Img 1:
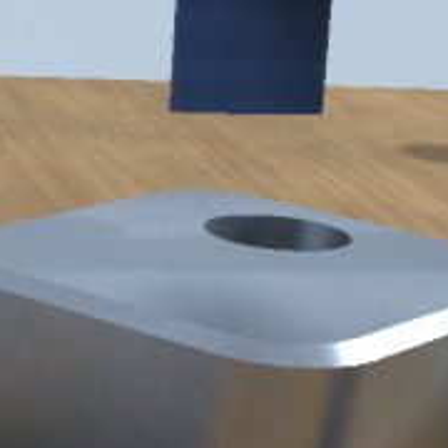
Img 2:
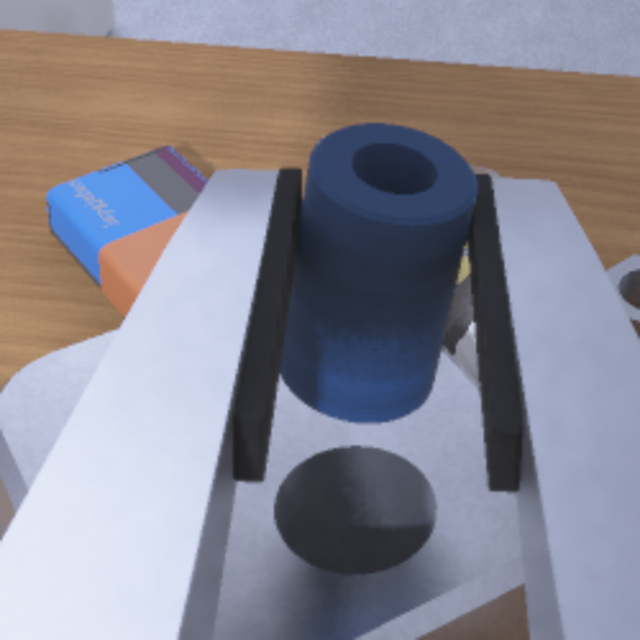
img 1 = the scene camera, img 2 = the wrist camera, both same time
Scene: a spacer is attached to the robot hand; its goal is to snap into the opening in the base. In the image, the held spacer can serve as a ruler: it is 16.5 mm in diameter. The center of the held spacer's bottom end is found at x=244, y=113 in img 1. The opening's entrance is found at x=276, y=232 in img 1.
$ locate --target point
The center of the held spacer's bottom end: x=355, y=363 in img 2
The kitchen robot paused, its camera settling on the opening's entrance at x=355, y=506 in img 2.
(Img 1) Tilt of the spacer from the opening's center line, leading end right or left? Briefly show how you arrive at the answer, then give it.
Leading end at x=244, y=113
10 mm back along its center line: x=251, y=16
If it were straight, that would be at x=257, y=17
The difference has a component of 6.2 px left
At about 9.49 px/mm, that's 6.2 / 9.49 = 0.7 mm
Its back end leans asin(0.7 / 10) = 4° that way, so its leading end points right
=> Right
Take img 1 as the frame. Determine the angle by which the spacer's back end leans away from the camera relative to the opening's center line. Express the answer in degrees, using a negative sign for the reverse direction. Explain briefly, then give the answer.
If it were straight, the spacer would be seen about 81° from end-on
It's seen about 89° from end-on
Its back end leans 89 - 81 = 8° away from the camera, so its leading end points towards the camera
=> +8
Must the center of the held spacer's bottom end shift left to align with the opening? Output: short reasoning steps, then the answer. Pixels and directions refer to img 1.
Leading end at x=244, y=113, opening at x=276, y=232
Gap along the axis ≈ 13.2 mm
Pushed straight in, it lands at x=228, y=233
Its miss has a component of 47.5 px left
Scale that way ≈ 9.02 px/mm
Offset = 47.5 / 9.02 = 5.3 mm
=> No
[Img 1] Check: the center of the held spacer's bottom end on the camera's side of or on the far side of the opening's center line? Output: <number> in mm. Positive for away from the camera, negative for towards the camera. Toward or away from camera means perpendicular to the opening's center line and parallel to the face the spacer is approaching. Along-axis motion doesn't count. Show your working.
Img 1: leading end at x=244, y=113, opening at x=276, y=232
Img 2: leading end at x=355, y=363, opening at x=355, y=506
Let g be the gap along the axis, d the offset away from img 1's camera, and s the offset to the right in img 1
s ≈ -5.3 mm
In img 1 it looks 12.3 mm out along the axis: 0.98 g + 0.22 d = 12.3
In img 2 it looks 0.1 mm across the axis (right is positive): 0.88 d - 0.47 s = 0.1
Solving: g = 13.2 mm, d = -2.7 mm
=> -2.7
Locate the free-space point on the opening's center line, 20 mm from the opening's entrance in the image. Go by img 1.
x=303, y=49
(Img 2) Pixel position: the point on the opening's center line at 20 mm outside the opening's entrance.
x=354, y=350
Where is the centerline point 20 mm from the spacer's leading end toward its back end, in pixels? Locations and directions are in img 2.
x=387, y=203
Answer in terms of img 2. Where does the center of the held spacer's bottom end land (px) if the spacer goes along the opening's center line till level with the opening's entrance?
x=356, y=462
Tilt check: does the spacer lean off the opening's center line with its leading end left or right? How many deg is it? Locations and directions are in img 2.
Left, 9°
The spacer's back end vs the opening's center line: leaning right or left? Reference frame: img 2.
Right
